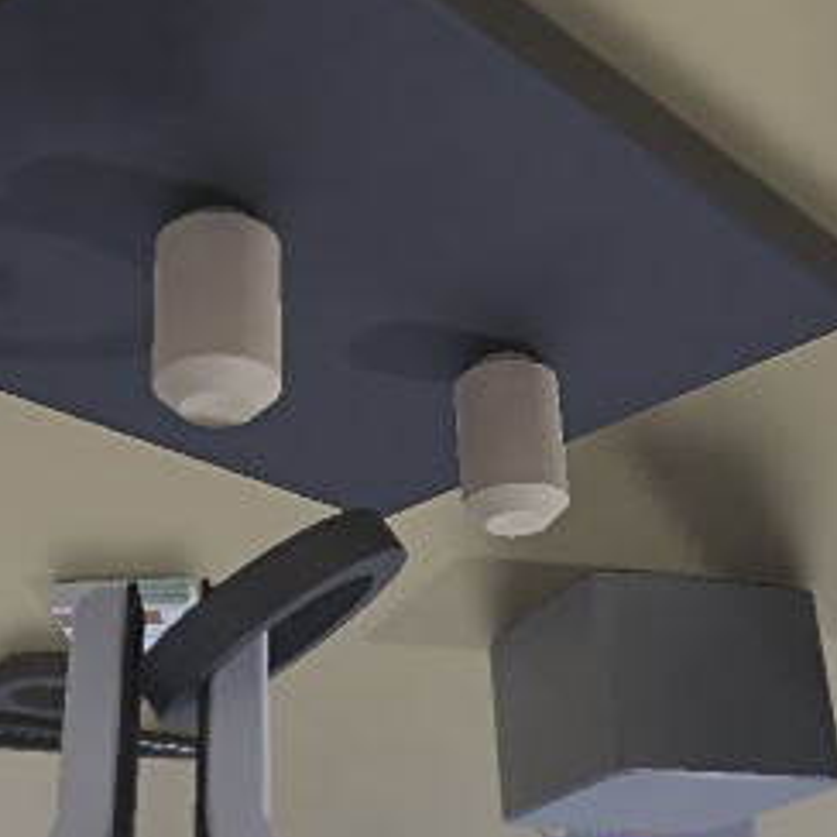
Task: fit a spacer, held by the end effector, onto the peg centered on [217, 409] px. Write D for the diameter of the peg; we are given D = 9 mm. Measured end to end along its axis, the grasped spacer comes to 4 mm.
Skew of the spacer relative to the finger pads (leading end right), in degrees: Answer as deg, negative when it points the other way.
-33
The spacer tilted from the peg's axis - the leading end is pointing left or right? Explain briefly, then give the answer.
Leading end at [257, 597]
10 mm back along its center line: [332, 703]
If it were straight, that would be at [258, 725]
The difference has a component of 75.2 px right
At about 13.47 px/mm, that's 75.2 / 13.47 = 5.6 mm
Its rear end leans asin(5.6 / 10) = 34° that way, so its leading end points left
So: left
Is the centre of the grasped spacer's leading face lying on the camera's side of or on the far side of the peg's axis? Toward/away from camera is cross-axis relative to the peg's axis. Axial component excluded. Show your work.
Leading end at [257, 597], peg at [217, 409]
Gap along the axis ≈ 8.5 mm
Pushed straight on, it lands at [255, 495]
Its miss has a component of 85.0 px away from the camera
Scale that way ≈ 5.77 px/mm
Offset = 85.0 / 5.77 = 14.7 mm
So: far side
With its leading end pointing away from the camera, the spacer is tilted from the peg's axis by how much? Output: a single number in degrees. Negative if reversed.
-5
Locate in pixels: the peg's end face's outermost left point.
[178, 409]
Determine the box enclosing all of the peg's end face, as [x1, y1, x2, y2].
[178, 391, 256, 426]
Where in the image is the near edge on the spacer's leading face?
[264, 550]
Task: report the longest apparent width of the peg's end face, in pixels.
78 px
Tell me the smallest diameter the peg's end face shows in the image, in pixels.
35 px
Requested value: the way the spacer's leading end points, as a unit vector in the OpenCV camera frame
[-0.58, -0.78, 0.22]
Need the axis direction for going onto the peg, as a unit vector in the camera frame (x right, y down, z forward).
[-0.04, -0.92, 0.39]
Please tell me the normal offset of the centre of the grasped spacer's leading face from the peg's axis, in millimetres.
15.0 mm
